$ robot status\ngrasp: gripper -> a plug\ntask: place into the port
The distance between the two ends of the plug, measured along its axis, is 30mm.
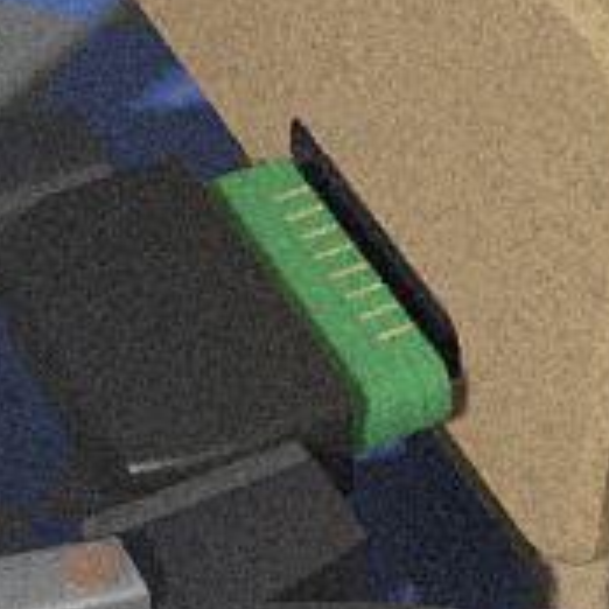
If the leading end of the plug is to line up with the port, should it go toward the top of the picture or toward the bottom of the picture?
Up

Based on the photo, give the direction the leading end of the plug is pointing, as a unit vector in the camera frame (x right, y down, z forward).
[0.84, -0.33, 0.42]

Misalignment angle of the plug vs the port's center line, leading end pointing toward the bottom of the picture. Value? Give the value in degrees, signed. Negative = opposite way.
0

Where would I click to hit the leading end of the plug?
[362, 283]

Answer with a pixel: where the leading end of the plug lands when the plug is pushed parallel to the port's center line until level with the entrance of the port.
[393, 272]

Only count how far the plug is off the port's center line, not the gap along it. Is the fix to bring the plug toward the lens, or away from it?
Away from the lens, 3.0 mm.

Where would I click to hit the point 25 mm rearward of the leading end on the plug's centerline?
[110, 374]

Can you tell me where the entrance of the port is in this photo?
[371, 244]

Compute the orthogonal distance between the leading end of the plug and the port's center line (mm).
4.4 mm
